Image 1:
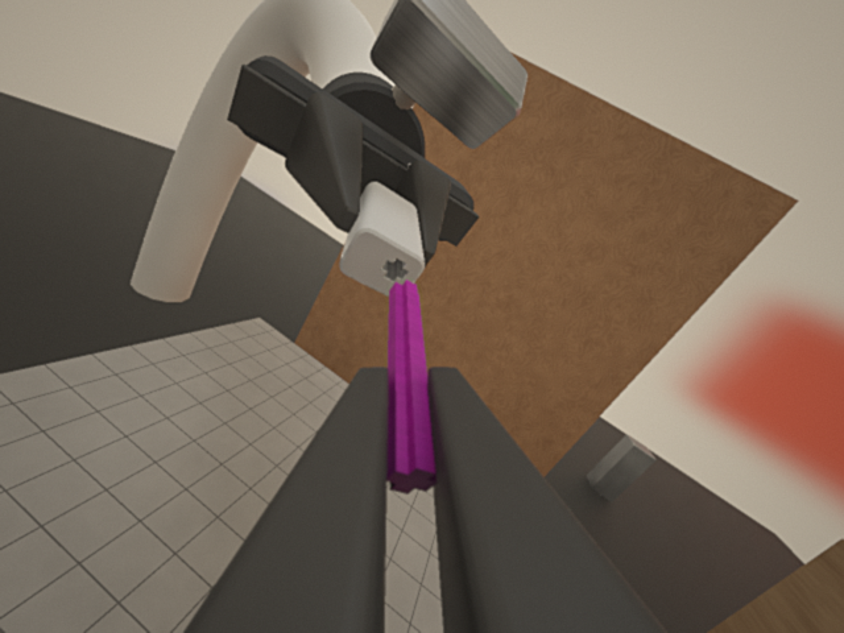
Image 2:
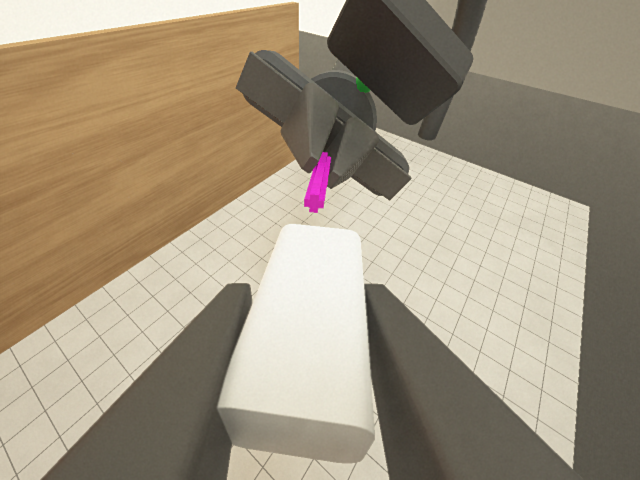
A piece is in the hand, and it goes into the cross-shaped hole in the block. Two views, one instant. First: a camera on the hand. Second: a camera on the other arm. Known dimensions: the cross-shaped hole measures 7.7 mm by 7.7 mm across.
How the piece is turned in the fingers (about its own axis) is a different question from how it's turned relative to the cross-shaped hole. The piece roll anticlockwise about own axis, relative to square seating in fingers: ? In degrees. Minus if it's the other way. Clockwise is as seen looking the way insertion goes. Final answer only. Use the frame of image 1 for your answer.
-31
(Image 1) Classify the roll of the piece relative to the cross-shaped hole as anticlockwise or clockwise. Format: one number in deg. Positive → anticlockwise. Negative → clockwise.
0
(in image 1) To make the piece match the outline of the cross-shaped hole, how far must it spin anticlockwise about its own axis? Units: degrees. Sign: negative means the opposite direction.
0
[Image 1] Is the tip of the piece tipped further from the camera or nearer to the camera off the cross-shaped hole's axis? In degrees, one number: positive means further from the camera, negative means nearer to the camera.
0
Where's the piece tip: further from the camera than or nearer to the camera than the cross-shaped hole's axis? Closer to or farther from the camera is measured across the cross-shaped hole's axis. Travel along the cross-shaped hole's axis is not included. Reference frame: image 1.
nearer
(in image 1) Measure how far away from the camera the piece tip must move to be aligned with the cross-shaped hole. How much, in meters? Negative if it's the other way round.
0.0041
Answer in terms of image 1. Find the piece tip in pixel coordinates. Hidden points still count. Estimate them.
(404, 292)
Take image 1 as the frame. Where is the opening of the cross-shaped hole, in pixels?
(395, 270)
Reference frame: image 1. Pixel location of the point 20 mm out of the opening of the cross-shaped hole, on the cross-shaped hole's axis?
(395, 305)
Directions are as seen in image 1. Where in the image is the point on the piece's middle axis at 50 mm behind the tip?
(411, 468)
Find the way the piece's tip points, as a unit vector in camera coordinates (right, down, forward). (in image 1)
[-0.04, -0.62, 0.79]
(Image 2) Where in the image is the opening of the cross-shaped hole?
(306, 245)
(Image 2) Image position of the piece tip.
(313, 203)
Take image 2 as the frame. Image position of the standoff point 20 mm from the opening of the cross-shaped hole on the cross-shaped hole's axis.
(313, 214)
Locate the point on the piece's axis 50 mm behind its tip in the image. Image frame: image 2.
(323, 160)
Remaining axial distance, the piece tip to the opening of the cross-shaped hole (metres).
0.0194 m
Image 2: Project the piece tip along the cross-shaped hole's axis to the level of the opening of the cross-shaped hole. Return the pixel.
(307, 232)
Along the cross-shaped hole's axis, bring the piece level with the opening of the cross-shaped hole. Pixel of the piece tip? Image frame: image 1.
(402, 259)
